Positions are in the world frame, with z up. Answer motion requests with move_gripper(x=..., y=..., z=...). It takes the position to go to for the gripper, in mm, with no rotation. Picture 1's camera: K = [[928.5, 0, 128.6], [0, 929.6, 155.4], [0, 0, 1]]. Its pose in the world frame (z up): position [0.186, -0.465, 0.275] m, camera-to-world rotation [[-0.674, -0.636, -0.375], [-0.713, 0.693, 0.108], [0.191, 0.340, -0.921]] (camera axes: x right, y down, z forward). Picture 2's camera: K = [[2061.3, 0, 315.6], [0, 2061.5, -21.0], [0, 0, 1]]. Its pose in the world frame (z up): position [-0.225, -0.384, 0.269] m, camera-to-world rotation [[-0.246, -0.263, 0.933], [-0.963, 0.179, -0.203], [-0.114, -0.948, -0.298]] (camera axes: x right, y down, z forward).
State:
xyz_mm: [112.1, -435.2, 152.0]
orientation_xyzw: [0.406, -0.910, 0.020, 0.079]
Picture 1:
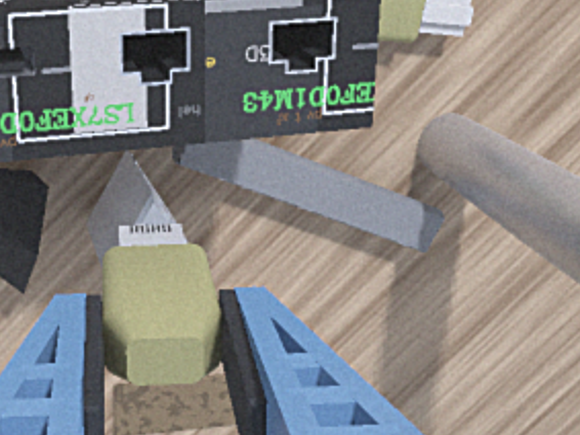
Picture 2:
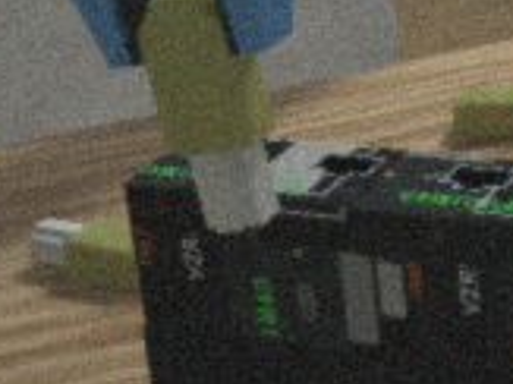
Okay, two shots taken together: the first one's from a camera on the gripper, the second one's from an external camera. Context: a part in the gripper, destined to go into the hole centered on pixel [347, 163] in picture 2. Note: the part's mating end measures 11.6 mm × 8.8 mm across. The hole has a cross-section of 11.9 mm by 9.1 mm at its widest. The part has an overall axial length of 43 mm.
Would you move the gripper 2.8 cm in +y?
move_gripper(x=112.1, y=-407.2, z=152.0)
